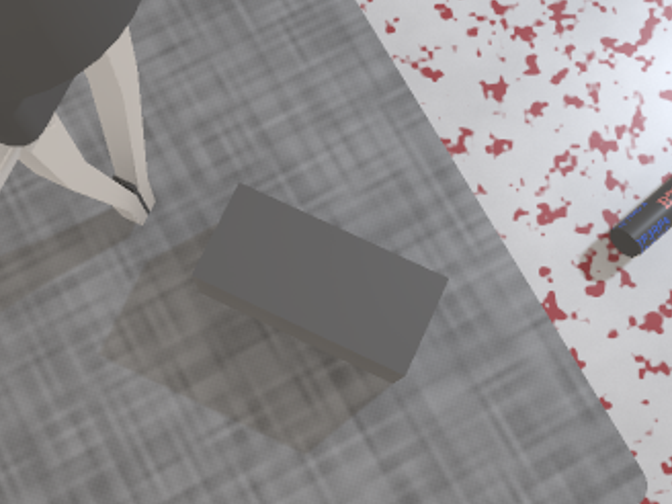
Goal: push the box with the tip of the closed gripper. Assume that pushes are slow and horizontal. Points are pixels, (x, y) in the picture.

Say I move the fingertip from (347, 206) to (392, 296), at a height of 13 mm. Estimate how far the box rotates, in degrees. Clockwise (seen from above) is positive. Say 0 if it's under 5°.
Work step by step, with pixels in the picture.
In the picture, it goes mostly down.
The center of mass is at (318, 286).
The push's line passes right of the center of mass.
Pushing down, right of the center of mass, turns it clockwise.
Answer: 21
